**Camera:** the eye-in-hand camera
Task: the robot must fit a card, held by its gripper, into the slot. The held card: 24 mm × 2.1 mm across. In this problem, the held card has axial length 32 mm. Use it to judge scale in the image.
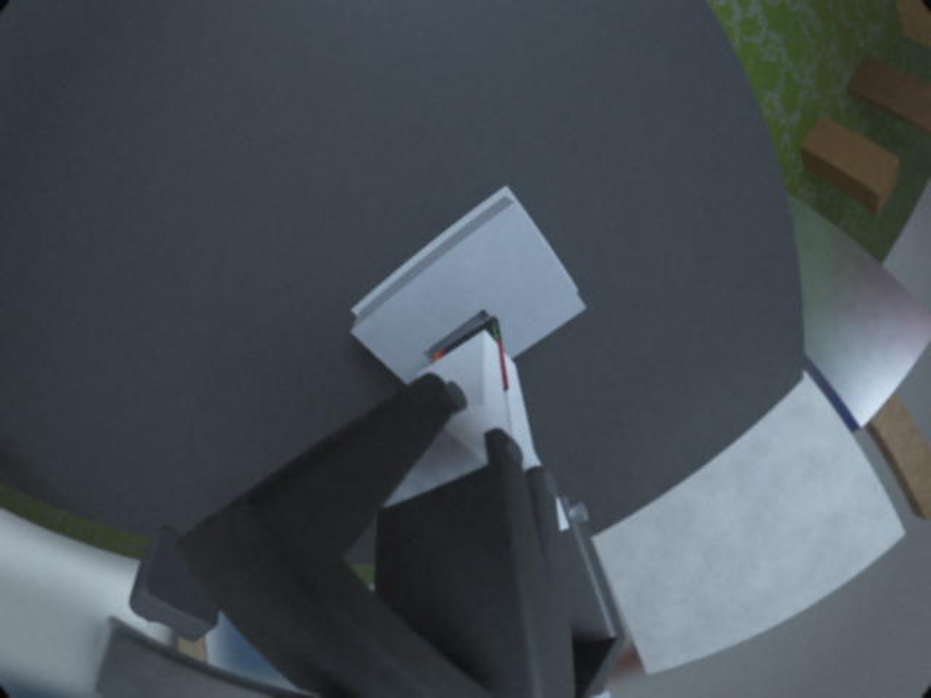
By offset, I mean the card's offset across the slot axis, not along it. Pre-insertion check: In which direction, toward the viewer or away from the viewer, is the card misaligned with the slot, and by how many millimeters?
Toward the viewer, 2.0 mm
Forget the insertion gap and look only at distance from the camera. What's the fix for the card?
Move it away from the camera.
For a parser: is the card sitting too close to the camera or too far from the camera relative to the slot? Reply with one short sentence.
It is too close to the camera.
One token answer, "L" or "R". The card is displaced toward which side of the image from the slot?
R
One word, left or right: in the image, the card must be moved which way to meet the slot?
left
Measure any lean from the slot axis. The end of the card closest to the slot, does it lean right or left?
It leans right.
